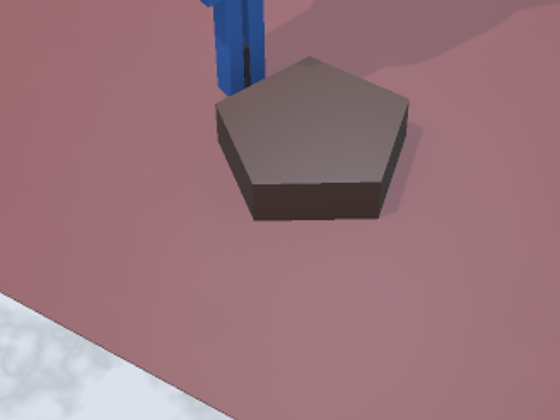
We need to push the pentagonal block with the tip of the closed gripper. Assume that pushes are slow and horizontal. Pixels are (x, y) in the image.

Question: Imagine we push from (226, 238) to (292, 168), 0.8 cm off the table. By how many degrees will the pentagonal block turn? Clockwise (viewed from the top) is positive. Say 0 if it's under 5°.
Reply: 0
